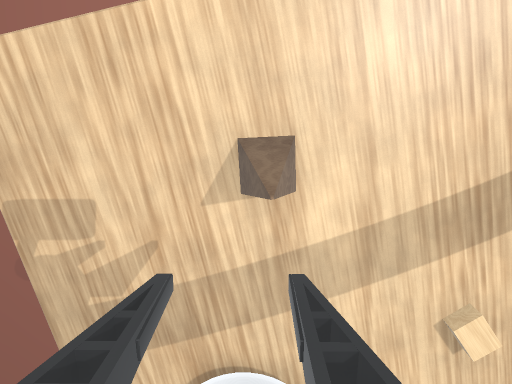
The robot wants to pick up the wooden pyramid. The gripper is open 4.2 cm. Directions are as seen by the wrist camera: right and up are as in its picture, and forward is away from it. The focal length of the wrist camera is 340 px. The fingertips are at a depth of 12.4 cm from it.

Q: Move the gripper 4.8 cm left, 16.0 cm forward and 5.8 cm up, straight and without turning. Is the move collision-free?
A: Yes.

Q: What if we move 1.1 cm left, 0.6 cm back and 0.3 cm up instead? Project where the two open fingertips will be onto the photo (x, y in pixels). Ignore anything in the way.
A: (137, 278) and (258, 279)

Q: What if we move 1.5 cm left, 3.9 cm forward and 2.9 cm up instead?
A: (160, 199) and (248, 199)

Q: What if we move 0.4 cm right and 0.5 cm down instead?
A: (183, 296) and (298, 296)

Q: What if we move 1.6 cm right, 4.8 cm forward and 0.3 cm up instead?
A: (228, 250) and (311, 250)
